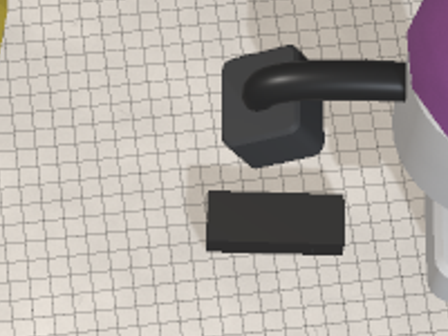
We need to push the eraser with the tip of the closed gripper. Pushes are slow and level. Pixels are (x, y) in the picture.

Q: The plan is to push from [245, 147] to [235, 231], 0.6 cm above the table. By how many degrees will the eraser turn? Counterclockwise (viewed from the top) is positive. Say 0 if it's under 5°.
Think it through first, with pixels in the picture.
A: In the picture, it goes mostly down.
The center of mass is at [275, 223].
The push's line passes left of the center of mass.
Pushing down, left of the center of mass, turns it counterclockwise.
Answer: 40
